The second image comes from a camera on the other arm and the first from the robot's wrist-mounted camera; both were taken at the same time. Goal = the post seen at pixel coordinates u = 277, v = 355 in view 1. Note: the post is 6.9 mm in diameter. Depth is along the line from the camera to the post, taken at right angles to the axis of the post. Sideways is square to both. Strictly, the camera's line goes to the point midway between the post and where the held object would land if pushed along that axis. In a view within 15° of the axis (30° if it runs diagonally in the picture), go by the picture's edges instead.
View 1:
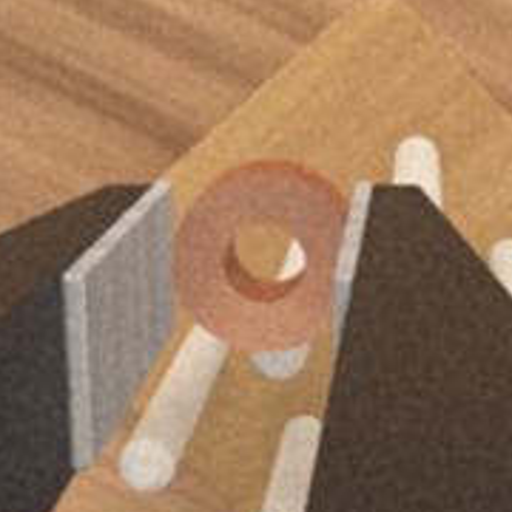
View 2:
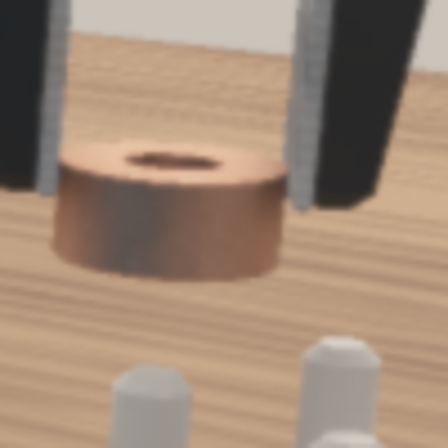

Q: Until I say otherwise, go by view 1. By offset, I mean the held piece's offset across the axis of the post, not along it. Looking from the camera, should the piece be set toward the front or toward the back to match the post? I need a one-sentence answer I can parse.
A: It should be set toward the back.
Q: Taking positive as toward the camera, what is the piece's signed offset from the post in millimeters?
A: +15.1 mm
